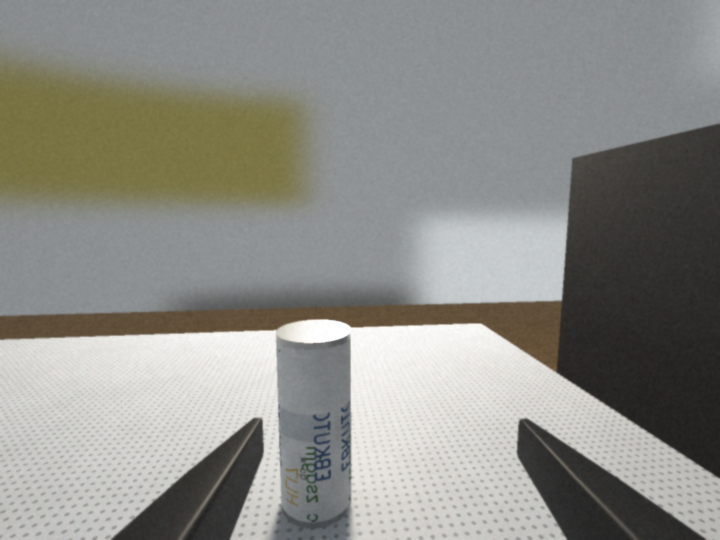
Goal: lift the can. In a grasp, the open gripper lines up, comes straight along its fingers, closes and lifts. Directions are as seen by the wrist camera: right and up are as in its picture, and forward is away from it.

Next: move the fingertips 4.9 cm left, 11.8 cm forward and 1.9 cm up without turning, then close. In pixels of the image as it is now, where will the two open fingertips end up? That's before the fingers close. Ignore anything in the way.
[236, 335] and [377, 335]

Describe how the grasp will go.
It's held firmly, and lifts cleanly.

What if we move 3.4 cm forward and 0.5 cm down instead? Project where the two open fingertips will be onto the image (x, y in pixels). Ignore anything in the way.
[281, 414] and [487, 414]

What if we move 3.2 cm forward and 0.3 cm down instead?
[280, 411] and [489, 412]
